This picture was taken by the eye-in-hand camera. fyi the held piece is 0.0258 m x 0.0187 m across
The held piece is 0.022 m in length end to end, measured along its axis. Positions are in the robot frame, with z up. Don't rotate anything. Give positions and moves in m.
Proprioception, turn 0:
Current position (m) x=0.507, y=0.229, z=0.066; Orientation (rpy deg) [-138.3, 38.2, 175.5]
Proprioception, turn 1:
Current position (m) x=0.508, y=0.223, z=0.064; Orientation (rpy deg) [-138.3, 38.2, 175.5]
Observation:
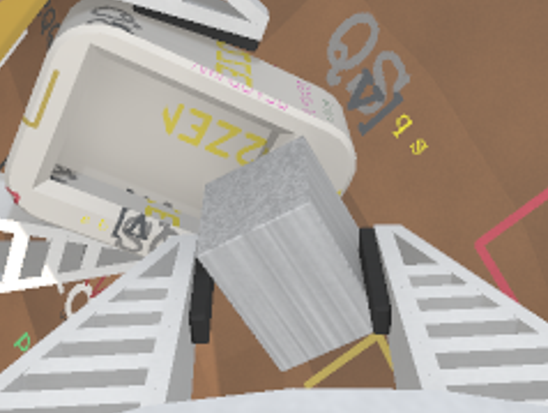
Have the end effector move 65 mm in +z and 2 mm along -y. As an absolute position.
x=0.508, y=0.221, z=0.129
